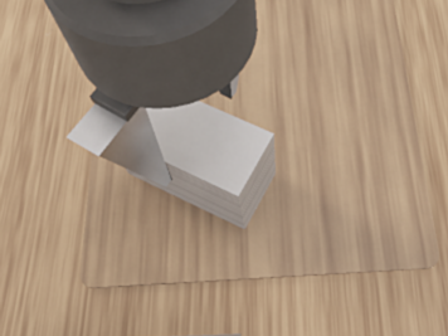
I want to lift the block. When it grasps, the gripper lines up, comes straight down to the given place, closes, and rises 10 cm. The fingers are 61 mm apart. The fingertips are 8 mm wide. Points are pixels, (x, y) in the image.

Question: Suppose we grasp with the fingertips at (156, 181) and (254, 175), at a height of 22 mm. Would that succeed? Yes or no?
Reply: No
